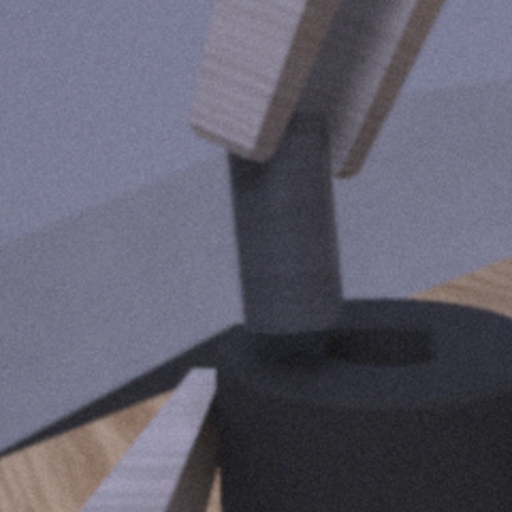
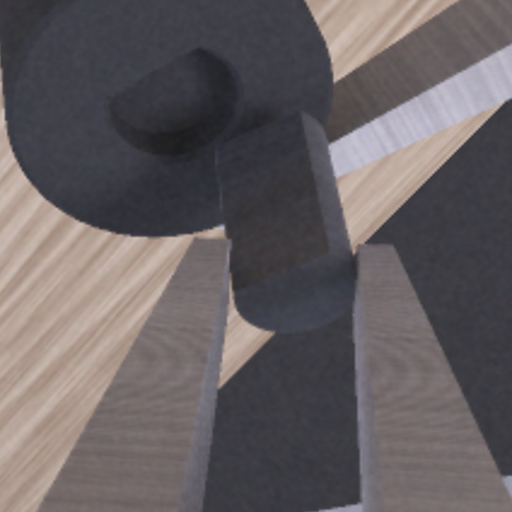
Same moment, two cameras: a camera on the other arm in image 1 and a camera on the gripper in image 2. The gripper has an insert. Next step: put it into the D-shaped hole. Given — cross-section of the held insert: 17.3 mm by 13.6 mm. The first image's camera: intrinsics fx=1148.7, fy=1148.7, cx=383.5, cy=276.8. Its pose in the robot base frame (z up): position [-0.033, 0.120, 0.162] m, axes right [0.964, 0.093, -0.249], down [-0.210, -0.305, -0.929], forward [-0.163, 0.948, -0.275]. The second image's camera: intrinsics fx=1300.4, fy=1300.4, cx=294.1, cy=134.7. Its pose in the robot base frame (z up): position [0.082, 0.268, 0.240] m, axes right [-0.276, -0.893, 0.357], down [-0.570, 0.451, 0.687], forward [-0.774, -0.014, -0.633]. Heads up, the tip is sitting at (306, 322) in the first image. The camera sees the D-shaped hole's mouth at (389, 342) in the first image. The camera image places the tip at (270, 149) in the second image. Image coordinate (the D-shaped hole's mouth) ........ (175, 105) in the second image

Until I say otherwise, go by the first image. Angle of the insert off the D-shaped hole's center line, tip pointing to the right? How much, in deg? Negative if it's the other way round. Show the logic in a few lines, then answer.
Tip at (306, 322)
20 mm back along its center line: (292, 179)
If it were straight, that would be at (303, 181)
The difference has a component of 12.0 px to the left
At about 7.31 px/mm, that's 12.0 / 7.31 = 1.6 mm
Its rear end leans asin(1.6 / 20) = 5° that way, so its tip points to the right
=> 5

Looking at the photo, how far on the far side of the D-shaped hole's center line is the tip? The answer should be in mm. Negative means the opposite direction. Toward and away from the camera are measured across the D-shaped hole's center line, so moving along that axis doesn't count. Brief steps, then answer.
The first image: tip at (306, 322), D-shaped hole at (389, 342)
The second image: tip at (270, 149), D-shaped hole at (175, 105)
Let g be the gap along the axis, d the offset away from the first image's camera, and s the offset to the right in the first image
s ≈ -11.9 mm
In the first image it looks 2.8 mm out along the axis: 0.95 g + 0.31 d + 0.01 s = 2.8
In the second image it looks 12.1 mm across the axis (right is positive): -0.95 d - 0.31 s = 12.1
Solving: g = 6.0 mm, d = -8.9 mm
=> -8.9

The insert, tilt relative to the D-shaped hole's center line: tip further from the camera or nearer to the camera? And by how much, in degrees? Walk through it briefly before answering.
If it were straight, the insert would be seen about 73° from end-on
It's seen about 82° from end-on
Its rear end leans 82 - 73 = 9° further from the camera, so its tip points nearer to the camera
=> nearer, 9 degrees

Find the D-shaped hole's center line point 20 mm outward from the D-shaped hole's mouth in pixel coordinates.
(389, 210)

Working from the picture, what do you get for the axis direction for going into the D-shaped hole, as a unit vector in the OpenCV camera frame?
[0.00, 0.97, 0.25]

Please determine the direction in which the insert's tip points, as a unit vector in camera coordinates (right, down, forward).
[0.09, 0.99, 0.11]

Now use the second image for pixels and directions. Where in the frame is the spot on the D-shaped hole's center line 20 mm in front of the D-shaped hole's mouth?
(197, 182)

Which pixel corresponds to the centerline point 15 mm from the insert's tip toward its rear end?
(283, 220)

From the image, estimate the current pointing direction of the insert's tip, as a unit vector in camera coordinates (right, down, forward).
[-0.14, -0.67, 0.73]

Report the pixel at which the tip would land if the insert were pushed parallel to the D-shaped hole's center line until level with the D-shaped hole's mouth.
(262, 128)

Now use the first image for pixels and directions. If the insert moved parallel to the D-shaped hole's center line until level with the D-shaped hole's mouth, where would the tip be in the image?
(306, 362)
